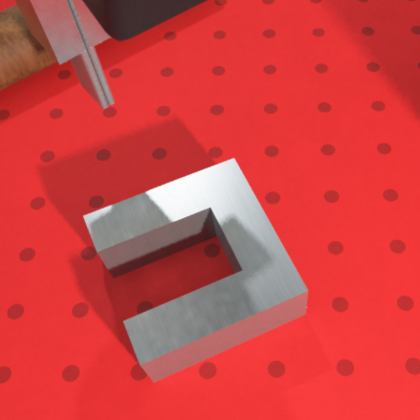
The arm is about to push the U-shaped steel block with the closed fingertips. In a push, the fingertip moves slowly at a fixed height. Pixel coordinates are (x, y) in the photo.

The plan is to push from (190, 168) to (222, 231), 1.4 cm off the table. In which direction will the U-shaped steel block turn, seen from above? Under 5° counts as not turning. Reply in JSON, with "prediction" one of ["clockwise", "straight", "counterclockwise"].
{"prediction": "clockwise"}
